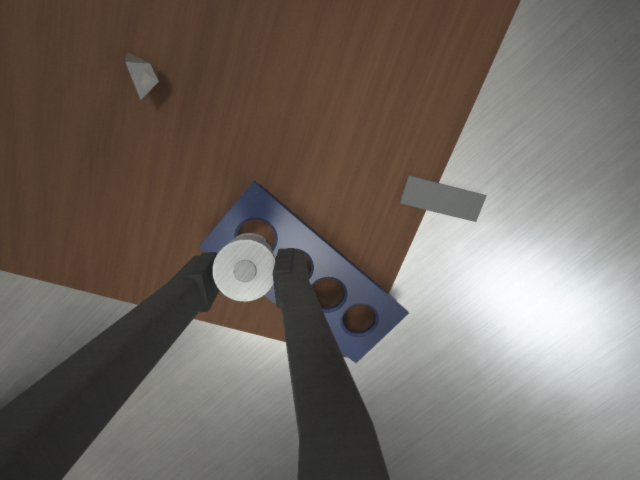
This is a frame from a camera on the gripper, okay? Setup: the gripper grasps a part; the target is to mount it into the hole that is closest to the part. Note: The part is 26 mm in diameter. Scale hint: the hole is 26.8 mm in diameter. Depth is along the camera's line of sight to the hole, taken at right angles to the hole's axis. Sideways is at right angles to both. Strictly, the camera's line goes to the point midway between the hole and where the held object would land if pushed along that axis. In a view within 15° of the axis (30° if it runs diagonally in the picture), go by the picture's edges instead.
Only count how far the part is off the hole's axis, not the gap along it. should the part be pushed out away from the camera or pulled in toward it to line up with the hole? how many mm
pushed out away from the camera, 3.8 mm
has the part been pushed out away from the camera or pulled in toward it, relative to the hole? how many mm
pulled in toward the camera, 3.8 mm
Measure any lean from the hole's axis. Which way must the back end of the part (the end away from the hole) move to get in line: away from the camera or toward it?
Away from the camera
